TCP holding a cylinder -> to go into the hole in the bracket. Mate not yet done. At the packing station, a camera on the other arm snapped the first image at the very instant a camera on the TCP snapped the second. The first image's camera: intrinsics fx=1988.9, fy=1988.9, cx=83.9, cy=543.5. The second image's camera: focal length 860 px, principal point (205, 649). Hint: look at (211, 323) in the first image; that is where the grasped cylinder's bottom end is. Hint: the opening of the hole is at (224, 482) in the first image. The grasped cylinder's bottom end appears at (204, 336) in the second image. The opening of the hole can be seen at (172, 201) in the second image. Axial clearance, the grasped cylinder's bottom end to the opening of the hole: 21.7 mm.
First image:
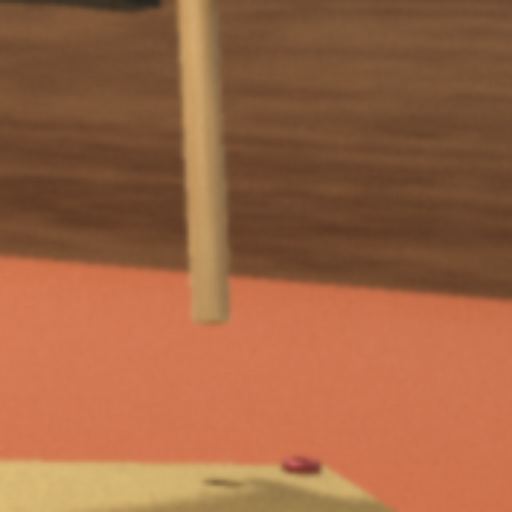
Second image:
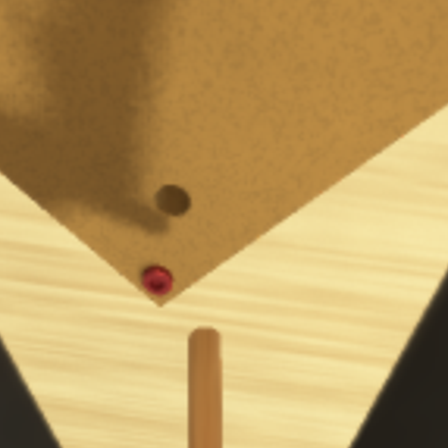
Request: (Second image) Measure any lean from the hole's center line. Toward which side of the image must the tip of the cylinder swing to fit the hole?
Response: Right

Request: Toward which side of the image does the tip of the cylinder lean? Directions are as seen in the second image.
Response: Left

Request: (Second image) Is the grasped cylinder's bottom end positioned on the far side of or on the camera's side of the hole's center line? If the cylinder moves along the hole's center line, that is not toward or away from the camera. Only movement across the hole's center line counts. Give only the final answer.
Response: Far side

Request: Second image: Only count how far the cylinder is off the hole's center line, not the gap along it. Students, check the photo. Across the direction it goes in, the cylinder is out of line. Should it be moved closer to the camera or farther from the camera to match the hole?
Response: Closer

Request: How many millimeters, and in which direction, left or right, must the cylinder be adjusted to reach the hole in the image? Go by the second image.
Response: 9.7 mm, left

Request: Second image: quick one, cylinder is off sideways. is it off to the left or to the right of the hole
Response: to the right
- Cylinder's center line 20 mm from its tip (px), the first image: (205, 186)
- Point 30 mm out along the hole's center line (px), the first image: (237, 274)
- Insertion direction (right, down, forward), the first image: [-0.05, 0.98, 0.21]
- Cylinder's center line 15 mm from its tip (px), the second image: (204, 408)
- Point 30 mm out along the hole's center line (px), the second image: (144, 334)
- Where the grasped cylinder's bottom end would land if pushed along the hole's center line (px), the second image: (220, 244)
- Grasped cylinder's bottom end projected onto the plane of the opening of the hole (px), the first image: (203, 467)

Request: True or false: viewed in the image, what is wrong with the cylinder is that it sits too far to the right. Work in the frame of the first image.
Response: False

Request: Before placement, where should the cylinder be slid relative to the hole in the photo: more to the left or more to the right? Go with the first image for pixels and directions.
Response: It should be slid more to the right.
